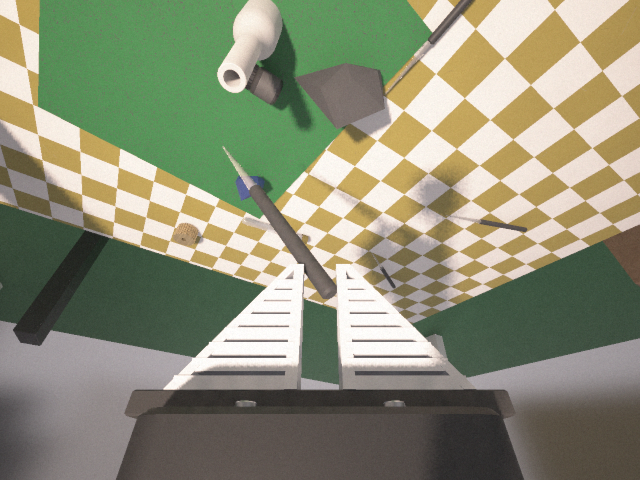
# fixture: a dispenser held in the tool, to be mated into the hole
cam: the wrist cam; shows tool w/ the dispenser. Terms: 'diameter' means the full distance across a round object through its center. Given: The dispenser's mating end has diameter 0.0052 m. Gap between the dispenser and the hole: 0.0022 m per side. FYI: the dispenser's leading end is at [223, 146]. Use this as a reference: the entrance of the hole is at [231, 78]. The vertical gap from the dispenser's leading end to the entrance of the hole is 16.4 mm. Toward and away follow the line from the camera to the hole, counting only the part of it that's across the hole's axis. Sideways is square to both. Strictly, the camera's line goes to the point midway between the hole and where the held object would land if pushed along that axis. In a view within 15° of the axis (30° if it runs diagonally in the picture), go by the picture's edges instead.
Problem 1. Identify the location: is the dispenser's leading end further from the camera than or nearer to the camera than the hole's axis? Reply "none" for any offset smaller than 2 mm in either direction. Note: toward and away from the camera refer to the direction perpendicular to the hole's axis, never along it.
Further
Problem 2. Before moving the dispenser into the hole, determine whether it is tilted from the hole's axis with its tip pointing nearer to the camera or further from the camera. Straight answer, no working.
Further
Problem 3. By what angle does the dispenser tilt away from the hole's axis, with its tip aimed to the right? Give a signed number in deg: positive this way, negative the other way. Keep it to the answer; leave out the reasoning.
-23.2
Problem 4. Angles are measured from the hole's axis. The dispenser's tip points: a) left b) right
a
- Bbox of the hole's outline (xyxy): [223, 69, 240, 87]
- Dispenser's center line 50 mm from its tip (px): [253, 187]
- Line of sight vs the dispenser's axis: 28.3 degrees
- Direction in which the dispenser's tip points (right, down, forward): [-0.51, -0.62, 0.60]
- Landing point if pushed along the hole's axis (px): [229, 132]
